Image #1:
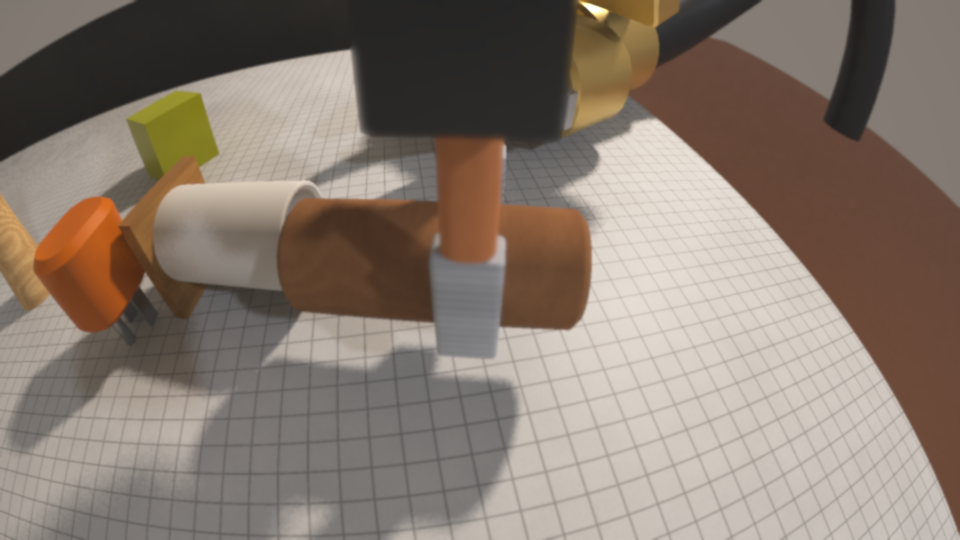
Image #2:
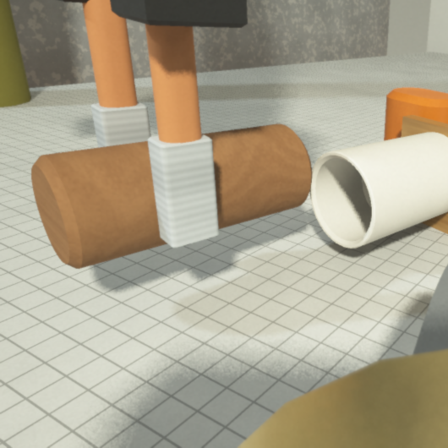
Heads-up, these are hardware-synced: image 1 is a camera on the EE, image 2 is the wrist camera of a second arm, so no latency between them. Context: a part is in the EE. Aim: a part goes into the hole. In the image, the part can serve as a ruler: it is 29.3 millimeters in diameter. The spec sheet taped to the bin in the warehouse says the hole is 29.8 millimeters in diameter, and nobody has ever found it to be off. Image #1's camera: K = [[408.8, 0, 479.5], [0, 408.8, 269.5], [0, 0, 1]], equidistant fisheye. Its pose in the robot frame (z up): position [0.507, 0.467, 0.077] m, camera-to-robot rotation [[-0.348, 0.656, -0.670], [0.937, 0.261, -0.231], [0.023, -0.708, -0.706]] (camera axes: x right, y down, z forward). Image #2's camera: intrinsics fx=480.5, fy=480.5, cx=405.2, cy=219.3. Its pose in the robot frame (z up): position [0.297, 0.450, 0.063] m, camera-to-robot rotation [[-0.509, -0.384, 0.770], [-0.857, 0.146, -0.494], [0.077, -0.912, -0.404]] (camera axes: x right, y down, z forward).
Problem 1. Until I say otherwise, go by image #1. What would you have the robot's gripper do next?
Move the part 5 mm toward the top of the picture and 20 mm further from the camera. Then push it straight in.
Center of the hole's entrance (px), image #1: (307, 236)
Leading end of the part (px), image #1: (300, 254)
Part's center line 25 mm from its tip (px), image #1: (391, 259)
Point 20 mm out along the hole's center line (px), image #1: (367, 238)
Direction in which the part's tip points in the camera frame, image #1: [-1.00, -0.06, 0.02]
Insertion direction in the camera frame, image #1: [-1.00, -0.06, 0.02]
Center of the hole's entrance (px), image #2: (339, 201)
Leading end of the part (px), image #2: (289, 165)
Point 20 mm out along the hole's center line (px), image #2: (291, 215)
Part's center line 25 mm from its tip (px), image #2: (222, 179)
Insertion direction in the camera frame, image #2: [0.67, -0.25, 0.70]
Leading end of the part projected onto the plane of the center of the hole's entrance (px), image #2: (307, 161)
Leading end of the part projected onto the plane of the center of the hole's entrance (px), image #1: (275, 253)
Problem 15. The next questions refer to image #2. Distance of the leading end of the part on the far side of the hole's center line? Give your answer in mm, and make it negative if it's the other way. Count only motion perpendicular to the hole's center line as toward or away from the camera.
12
